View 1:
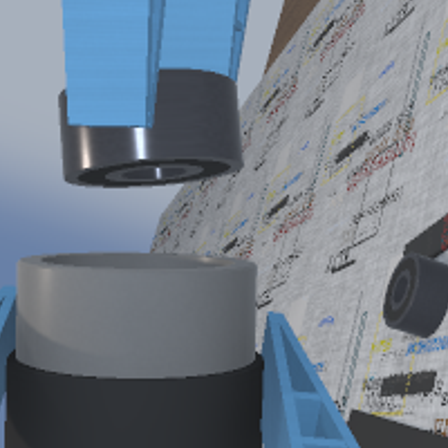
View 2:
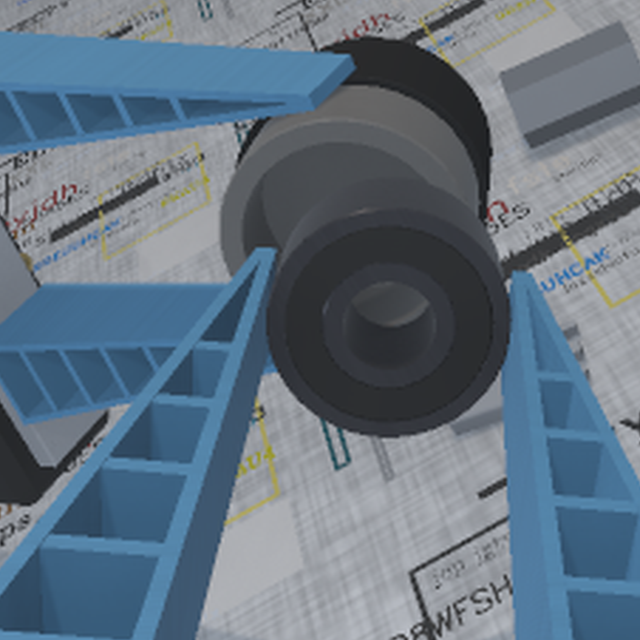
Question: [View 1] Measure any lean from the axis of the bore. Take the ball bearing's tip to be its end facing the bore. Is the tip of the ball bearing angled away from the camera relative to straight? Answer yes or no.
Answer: no
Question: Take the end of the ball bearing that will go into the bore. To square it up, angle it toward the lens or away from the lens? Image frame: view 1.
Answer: Away from the lens
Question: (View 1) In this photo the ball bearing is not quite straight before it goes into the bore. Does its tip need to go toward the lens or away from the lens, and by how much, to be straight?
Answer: Away from the lens, 8°
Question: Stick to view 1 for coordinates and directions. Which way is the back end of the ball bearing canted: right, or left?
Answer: It's canted left.
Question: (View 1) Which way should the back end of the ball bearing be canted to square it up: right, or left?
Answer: It should be canted right.
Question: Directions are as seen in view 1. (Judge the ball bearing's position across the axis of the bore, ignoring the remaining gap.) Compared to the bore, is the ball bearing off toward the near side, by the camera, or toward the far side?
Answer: Toward the far side, 8.6 mm.
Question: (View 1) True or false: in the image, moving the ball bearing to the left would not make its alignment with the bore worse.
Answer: True
